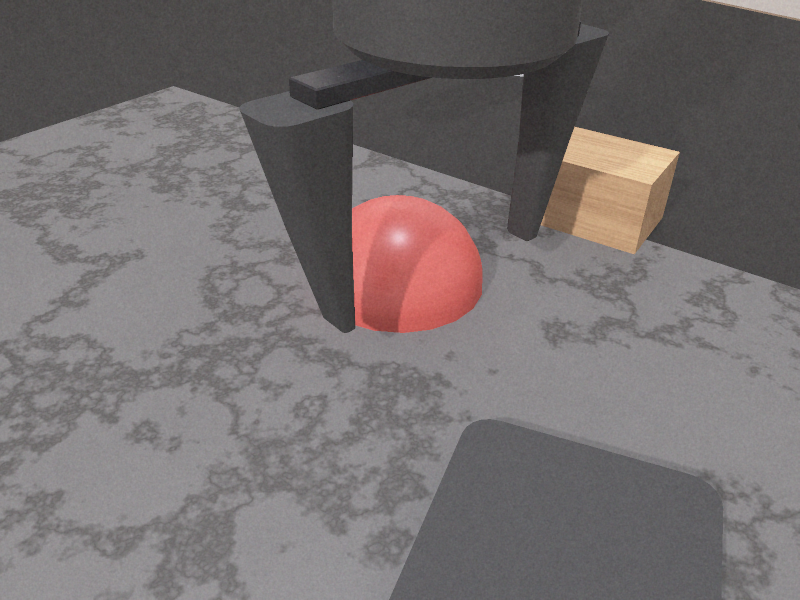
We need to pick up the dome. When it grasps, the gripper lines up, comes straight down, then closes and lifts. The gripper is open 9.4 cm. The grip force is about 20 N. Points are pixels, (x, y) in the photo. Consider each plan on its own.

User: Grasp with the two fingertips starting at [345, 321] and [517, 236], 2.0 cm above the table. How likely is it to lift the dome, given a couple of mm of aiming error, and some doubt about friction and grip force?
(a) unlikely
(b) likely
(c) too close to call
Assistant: a

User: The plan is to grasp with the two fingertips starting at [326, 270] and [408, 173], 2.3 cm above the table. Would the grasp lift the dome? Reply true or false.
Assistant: false
